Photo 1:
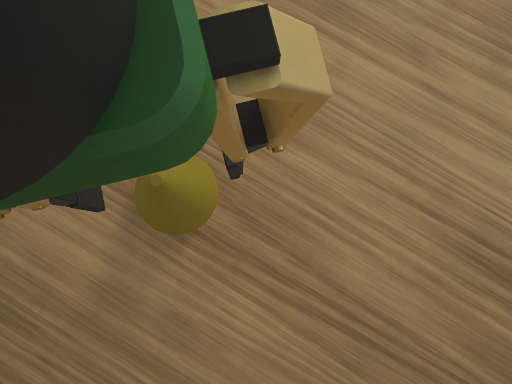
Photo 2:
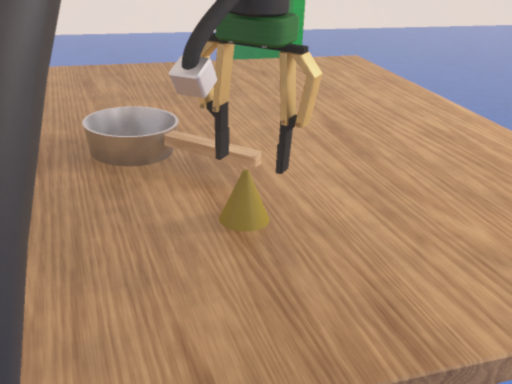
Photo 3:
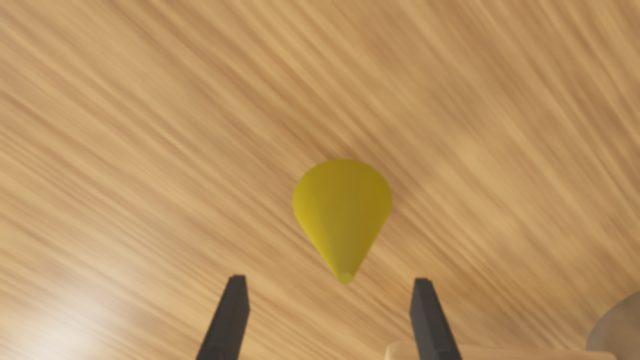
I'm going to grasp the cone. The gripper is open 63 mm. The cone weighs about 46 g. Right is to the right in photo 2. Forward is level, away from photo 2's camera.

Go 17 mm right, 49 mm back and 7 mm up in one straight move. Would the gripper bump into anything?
No.
